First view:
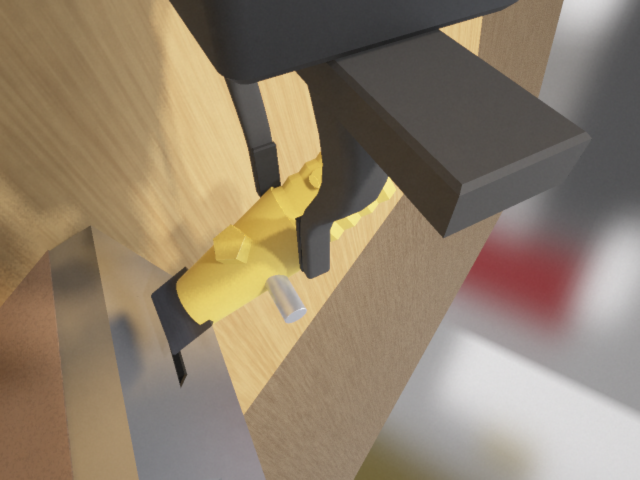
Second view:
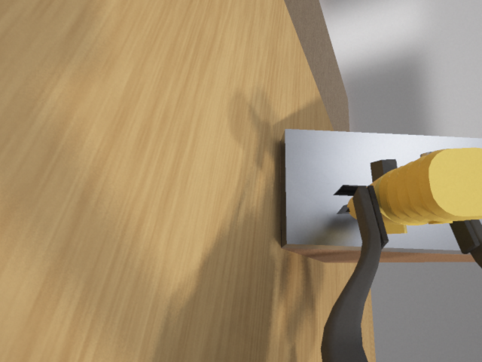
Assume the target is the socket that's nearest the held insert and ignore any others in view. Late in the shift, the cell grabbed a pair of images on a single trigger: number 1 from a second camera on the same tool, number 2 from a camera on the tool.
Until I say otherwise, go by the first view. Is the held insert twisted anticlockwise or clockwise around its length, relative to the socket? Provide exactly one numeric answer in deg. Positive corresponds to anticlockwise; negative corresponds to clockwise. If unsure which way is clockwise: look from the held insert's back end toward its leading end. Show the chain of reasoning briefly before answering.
Across its leading end, its midline runs from (155, 299) to (176, 353)
Matched to the socket, that would run from (157, 299) to (174, 353)
So it's rolled about 4° anticlockwise
=> 4
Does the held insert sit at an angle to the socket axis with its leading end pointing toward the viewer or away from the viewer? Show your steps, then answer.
If it were straight, the held insert would be seen about 66° from end-on
It's seen about 60° from end-on
Its back end leans 66 - 60 = 6° toward the viewer, so its leading end points away from the viewer
=> Away
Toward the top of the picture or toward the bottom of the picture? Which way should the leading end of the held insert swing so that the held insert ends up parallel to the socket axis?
Up
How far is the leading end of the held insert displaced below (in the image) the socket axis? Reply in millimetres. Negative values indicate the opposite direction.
-8.3
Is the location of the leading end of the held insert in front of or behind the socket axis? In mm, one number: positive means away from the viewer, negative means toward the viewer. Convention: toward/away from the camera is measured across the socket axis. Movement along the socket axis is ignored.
-7.7
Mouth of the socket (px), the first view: (175, 352)
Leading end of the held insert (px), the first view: (165, 325)
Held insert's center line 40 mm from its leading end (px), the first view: (272, 240)
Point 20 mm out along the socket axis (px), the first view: (231, 318)
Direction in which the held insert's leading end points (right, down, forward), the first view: [-0.78, 0.61, 0.13]
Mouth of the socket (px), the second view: (357, 190)
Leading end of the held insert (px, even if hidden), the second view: (357, 209)
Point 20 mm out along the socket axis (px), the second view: (375, 177)
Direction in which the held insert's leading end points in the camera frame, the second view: [0.00, 0.18, 0.98]
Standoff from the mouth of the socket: 5.1 mm
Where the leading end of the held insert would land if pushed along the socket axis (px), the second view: (353, 211)
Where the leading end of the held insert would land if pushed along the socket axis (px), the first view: (150, 334)
